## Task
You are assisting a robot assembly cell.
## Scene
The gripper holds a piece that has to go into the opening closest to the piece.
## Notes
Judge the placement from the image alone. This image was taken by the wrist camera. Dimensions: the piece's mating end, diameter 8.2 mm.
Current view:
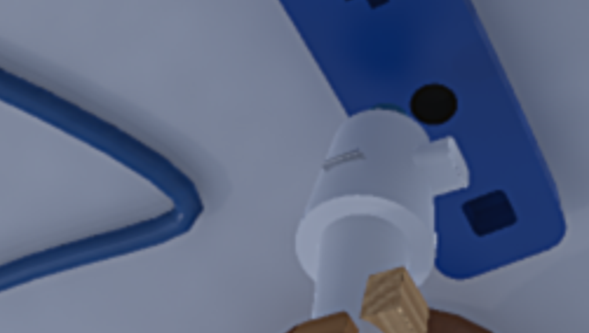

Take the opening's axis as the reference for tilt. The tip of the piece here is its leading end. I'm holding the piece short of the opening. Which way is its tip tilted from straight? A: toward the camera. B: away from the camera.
A
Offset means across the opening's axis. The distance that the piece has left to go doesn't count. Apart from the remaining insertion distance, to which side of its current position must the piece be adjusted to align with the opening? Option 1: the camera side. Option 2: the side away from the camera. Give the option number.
2
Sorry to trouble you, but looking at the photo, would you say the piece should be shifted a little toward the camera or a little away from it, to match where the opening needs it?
away
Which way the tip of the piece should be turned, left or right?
It should be turned to the left.
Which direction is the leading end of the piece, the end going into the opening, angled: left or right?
right
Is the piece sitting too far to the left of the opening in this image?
Yes
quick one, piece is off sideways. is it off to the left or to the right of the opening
to the left
